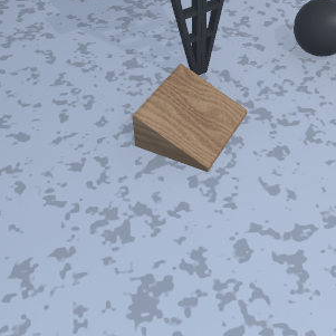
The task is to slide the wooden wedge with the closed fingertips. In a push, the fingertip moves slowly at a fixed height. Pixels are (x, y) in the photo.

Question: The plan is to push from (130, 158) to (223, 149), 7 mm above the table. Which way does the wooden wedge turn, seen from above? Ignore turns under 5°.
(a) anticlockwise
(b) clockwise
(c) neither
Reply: a
